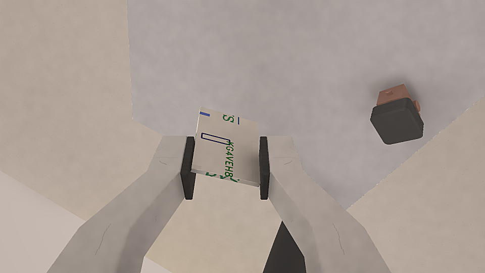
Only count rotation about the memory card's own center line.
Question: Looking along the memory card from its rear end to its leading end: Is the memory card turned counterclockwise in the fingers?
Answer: no
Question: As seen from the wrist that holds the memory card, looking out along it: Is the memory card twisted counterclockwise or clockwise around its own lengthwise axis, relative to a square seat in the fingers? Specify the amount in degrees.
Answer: clockwise, 20 degrees
